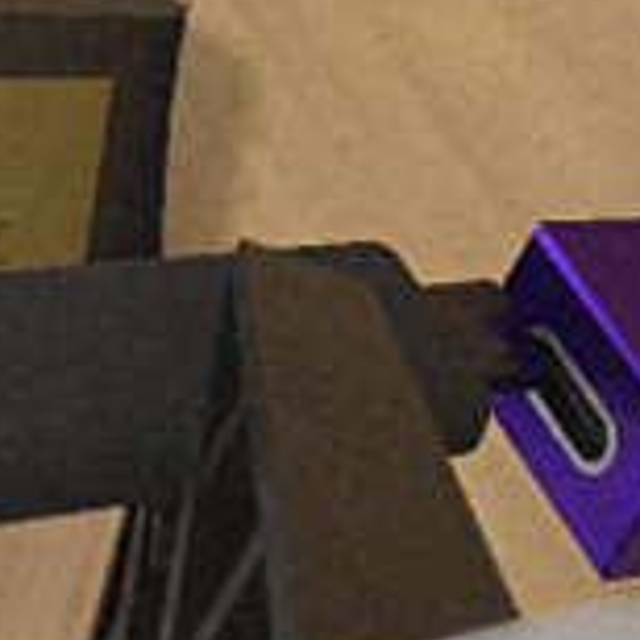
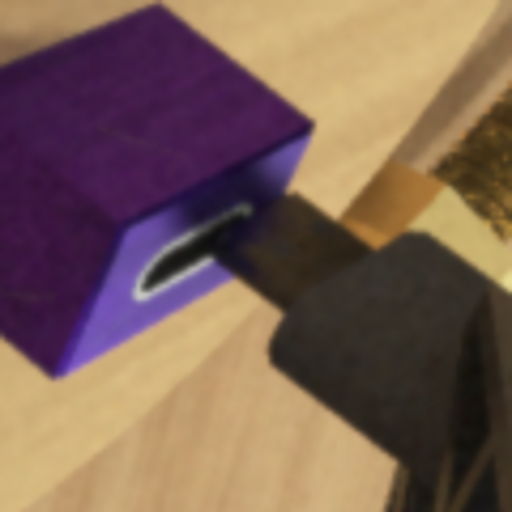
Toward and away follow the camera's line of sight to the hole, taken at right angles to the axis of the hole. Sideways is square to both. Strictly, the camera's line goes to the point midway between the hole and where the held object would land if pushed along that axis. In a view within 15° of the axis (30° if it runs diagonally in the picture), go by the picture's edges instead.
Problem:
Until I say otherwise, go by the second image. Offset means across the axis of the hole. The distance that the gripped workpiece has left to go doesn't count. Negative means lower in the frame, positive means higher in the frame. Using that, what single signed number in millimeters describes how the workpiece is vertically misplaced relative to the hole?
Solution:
+3.3 mm
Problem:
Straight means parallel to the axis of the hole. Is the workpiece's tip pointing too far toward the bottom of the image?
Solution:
Yes
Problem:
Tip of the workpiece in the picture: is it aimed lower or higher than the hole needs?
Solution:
lower
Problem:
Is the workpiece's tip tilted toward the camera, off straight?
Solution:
No.
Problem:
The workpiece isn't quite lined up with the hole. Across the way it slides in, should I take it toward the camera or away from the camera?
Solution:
toward
